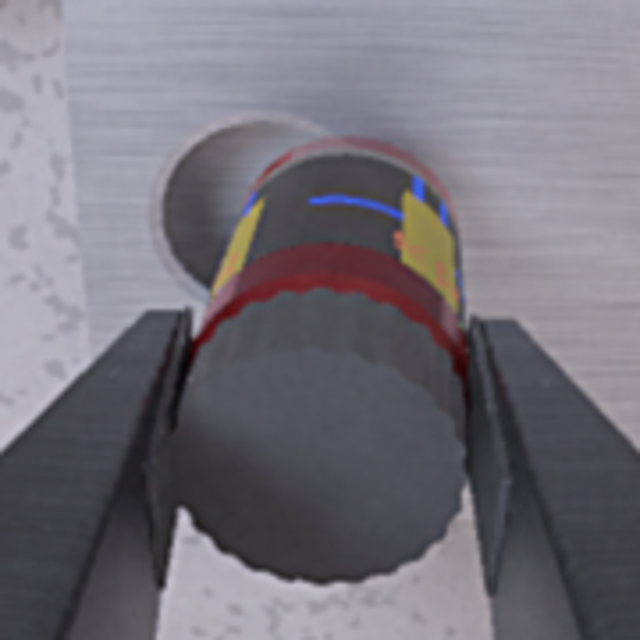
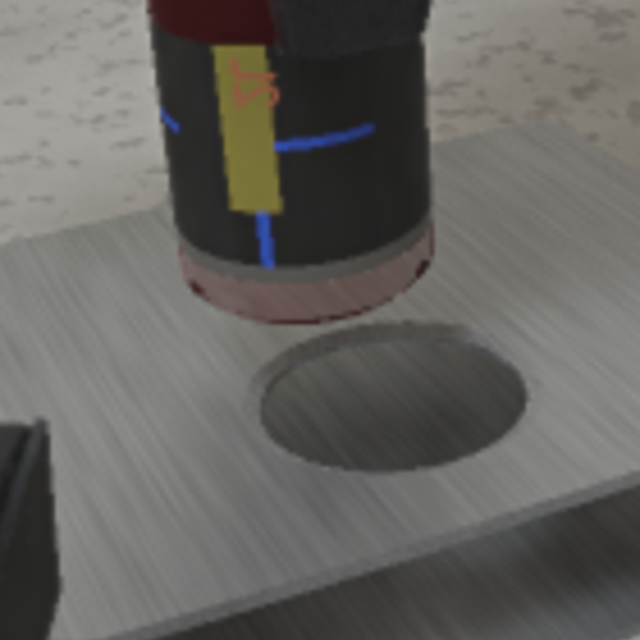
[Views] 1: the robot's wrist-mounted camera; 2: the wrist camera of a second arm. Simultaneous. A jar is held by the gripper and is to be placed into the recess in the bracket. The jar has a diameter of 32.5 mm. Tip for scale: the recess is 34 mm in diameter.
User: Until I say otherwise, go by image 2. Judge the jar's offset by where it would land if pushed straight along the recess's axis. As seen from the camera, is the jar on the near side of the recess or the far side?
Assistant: far

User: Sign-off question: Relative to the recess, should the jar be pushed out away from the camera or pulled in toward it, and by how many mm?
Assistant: In toward the camera, 11.3 mm

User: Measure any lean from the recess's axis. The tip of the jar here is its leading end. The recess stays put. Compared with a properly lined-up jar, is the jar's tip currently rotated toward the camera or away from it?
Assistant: The tip is rotated 3.9° away from the camera.

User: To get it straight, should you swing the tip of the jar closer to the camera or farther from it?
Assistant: closer

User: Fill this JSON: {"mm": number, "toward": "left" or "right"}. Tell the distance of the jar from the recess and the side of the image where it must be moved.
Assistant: {"mm": 9.2, "toward": "right"}
